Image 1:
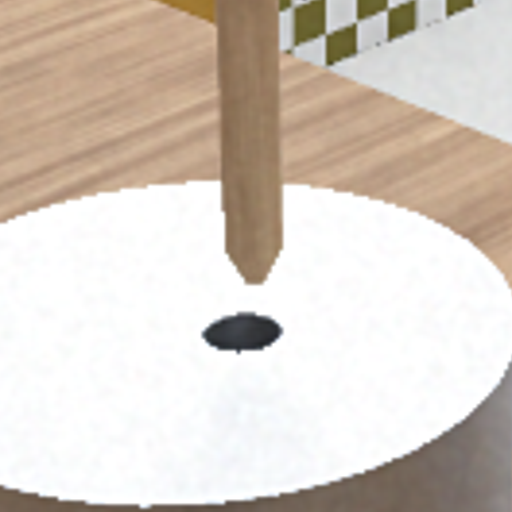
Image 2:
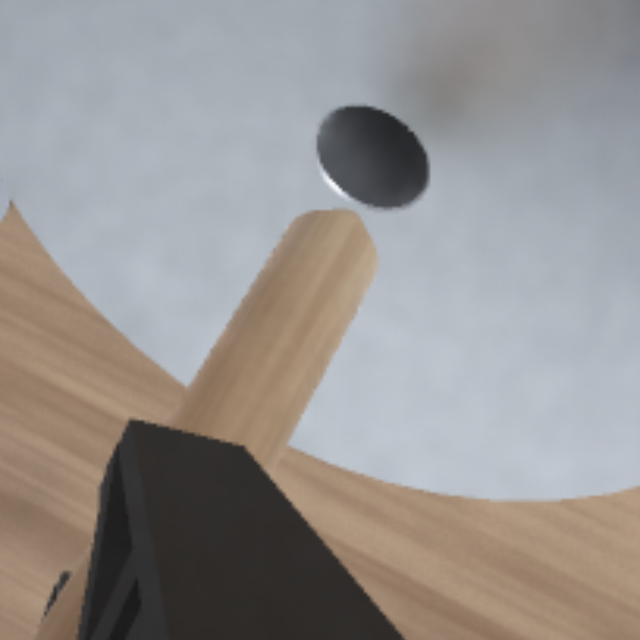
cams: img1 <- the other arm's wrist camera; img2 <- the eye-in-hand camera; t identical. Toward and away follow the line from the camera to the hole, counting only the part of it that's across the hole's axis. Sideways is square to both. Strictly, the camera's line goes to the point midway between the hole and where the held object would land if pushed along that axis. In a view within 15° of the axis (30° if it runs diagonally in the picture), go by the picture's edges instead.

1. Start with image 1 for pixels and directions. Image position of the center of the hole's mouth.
x=242, y=332

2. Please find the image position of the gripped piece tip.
x=255, y=281

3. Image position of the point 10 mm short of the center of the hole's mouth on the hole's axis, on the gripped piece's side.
x=241, y=237

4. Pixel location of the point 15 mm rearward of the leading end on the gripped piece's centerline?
x=250, y=128

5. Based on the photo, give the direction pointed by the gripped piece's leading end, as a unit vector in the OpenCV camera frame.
[-0.02, 0.98, 0.21]

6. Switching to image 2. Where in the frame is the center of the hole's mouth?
x=370, y=159

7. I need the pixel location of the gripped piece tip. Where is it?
x=347, y=223

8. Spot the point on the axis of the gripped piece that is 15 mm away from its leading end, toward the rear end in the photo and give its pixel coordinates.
x=263, y=369

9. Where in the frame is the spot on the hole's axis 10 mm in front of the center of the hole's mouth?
x=304, y=252

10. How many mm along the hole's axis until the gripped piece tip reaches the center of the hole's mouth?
5.3 mm

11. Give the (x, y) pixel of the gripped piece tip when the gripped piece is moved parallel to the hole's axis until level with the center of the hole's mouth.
x=380, y=174

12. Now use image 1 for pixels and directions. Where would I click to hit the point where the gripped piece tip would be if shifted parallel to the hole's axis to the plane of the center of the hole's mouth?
x=255, y=331

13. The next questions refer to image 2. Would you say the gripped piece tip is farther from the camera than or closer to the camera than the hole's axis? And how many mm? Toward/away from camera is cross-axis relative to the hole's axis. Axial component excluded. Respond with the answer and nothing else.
0.5 mm farther

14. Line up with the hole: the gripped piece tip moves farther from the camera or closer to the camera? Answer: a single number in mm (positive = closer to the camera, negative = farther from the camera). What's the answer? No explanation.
+0.5

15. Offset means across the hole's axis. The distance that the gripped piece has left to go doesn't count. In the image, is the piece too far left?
No

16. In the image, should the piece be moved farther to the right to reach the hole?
No

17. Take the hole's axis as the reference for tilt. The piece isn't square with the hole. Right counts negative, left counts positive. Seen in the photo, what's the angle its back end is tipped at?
-3°

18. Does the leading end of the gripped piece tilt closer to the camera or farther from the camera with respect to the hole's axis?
Farther

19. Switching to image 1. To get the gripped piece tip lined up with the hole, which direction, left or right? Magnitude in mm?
1.2 mm left

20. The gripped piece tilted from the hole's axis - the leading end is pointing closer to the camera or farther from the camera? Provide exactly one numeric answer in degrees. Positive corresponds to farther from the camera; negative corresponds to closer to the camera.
-8
